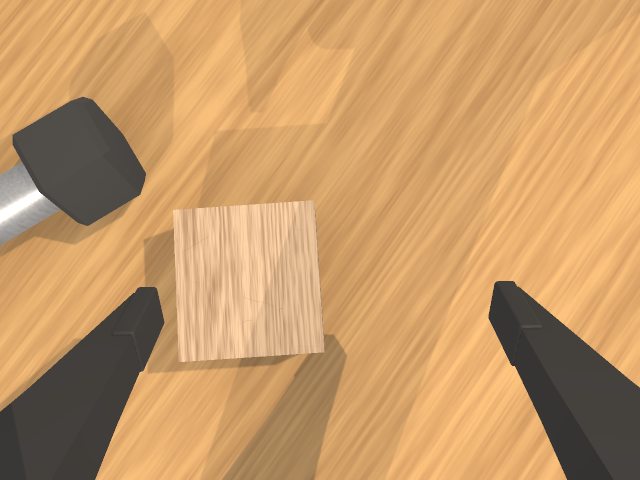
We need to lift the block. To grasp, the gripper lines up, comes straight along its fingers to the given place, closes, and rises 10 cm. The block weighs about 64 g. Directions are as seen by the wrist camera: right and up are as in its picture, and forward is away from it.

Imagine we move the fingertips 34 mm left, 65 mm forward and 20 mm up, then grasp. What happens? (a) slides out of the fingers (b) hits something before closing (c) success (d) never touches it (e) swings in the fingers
c

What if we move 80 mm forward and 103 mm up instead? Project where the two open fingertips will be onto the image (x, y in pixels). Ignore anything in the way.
[216, 63] and [430, 59]

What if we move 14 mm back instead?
[144, 311] and [508, 306]

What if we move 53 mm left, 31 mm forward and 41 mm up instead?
[44, 184] and [317, 179]

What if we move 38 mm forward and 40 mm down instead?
[193, 396] and [456, 392]

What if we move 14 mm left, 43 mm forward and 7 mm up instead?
[162, 271] and [418, 267]

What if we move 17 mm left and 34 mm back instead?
[45, 324] and [470, 317]

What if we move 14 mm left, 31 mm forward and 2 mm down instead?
[150, 300] and [422, 295]

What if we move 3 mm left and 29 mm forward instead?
[179, 294] and [456, 290]
